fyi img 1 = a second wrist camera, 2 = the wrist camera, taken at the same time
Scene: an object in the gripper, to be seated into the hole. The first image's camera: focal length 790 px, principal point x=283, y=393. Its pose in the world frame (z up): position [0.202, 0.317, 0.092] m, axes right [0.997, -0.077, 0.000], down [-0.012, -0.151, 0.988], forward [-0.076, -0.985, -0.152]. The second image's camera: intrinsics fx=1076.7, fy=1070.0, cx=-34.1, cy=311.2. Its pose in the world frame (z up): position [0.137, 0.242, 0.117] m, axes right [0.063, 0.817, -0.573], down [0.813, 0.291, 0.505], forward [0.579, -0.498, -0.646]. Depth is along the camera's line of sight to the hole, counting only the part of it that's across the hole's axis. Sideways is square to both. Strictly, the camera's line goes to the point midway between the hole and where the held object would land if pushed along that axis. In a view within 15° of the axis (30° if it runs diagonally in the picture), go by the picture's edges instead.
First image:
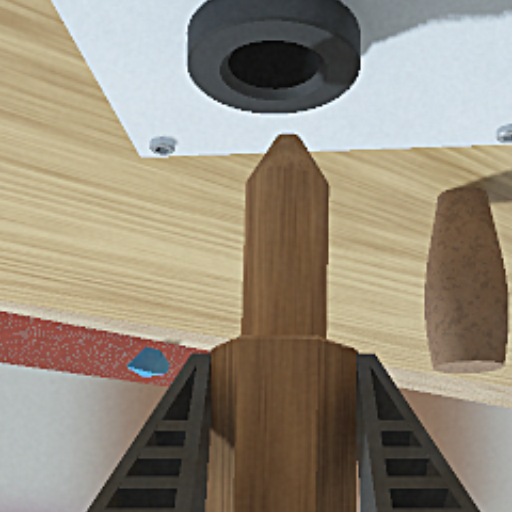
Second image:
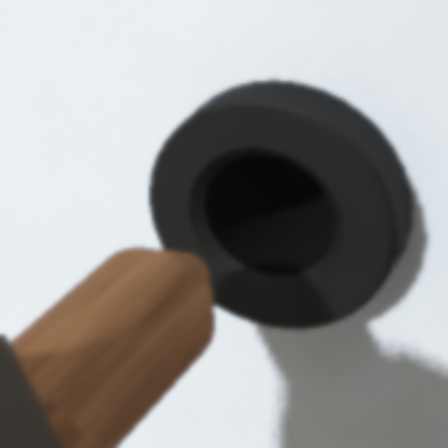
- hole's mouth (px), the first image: x=273, y=72
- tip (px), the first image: x=288, y=138
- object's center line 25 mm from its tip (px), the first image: x=284, y=304
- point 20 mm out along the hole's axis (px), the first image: x=273, y=203
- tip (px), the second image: x=191, y=270
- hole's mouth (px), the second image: x=262, y=222
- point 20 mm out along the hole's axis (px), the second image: x=170, y=327
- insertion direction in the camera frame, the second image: [0.57, -0.50, 0.65]
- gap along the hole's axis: 8.6 mm
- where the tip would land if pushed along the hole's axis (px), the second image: x=228, y=229
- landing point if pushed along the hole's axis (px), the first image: x=288, y=84
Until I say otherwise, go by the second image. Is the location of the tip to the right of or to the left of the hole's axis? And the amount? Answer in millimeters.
2.0 mm left
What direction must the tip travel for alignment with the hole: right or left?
right
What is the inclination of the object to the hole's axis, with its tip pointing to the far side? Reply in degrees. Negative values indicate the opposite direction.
0
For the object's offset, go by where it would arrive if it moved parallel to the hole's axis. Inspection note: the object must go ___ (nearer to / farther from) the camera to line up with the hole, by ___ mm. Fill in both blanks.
Nearer to, 3.3 mm
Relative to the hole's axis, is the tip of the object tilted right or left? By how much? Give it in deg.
2° right
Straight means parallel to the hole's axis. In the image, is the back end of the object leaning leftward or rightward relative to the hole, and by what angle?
Leftward, 2°
